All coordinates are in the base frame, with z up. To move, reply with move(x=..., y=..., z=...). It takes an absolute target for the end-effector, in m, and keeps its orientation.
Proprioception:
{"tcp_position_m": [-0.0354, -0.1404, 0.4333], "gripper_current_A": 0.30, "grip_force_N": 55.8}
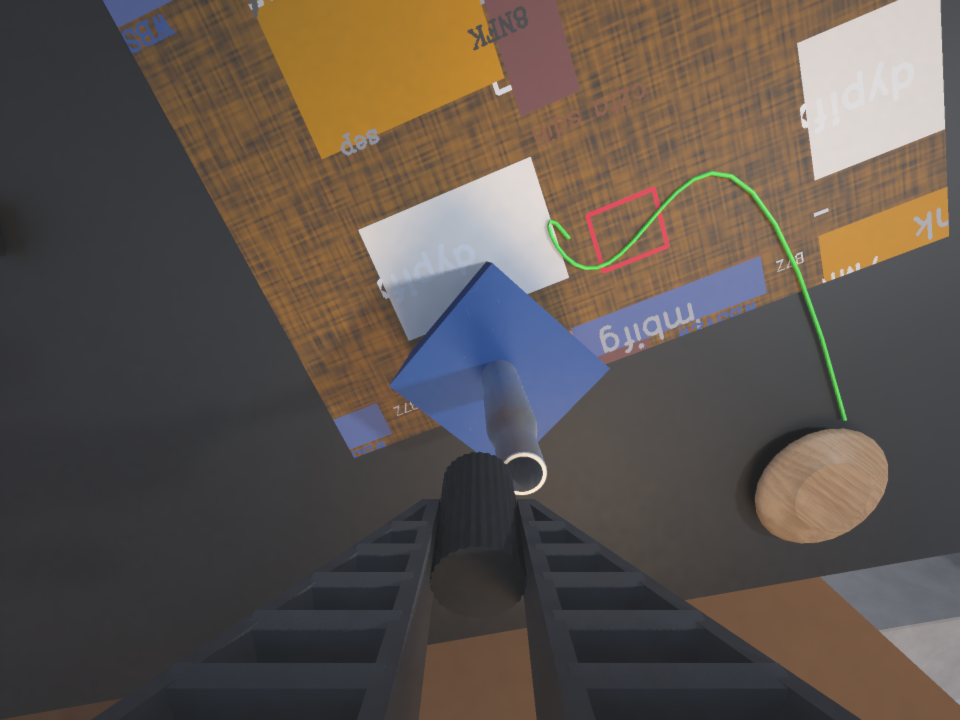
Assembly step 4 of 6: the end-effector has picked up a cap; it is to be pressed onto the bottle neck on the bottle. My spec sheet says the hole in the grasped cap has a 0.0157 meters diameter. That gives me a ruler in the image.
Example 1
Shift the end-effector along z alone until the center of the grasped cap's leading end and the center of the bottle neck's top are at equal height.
move(x=-0.0354, y=-0.1404, z=0.4296)
